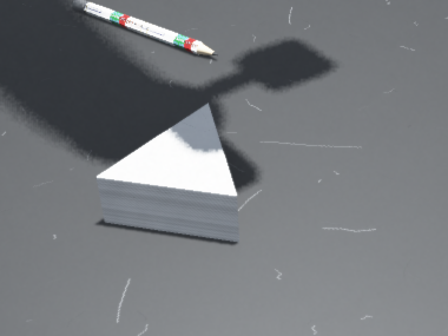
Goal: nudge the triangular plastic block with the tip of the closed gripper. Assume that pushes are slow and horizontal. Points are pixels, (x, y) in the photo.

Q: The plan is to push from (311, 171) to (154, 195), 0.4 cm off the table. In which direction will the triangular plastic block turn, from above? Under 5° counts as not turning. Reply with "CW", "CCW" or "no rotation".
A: CCW
